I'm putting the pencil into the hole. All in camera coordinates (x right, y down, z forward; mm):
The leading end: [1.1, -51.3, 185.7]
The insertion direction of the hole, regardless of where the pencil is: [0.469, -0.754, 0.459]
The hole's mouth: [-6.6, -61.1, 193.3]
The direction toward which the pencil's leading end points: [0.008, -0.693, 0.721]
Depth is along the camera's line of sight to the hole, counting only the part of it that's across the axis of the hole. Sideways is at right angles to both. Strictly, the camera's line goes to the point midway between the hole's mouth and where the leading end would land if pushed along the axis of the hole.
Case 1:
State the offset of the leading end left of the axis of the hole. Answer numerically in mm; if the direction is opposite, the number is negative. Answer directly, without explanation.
-10.5
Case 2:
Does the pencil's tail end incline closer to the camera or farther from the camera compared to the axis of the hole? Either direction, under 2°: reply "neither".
closer
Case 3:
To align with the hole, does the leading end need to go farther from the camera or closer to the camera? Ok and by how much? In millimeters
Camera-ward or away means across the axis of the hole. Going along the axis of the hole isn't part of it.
farther, 7.1 mm
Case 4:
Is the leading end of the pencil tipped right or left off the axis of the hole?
left
